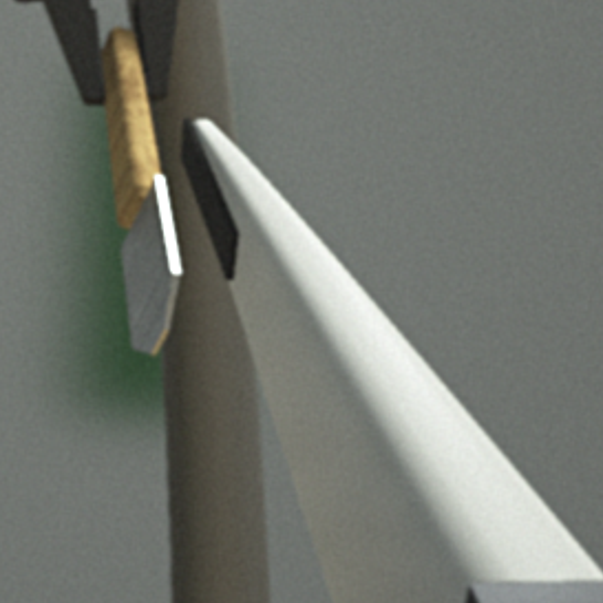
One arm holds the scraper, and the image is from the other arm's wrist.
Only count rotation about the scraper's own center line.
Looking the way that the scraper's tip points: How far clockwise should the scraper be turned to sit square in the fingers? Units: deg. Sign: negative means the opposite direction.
22
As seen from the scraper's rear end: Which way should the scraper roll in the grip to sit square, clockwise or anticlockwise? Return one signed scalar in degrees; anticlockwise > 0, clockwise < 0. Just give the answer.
-22
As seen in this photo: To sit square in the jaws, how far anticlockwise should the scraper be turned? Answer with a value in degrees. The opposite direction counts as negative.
22
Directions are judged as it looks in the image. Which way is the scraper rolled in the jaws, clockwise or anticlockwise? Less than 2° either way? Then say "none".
Clockwise
